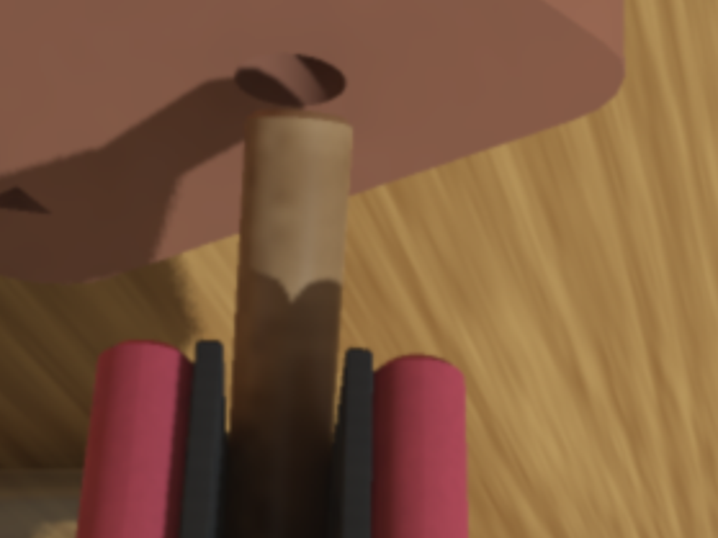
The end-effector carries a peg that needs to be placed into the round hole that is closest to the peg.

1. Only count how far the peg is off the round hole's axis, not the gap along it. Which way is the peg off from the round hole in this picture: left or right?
right
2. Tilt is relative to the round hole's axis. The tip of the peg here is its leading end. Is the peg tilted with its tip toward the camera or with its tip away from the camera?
It's tilted 18.6° with its tip toward the camera.
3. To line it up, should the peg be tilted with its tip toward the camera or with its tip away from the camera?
Tilt it 18.6° with its tip away from the camera.
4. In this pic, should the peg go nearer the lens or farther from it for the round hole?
Farther
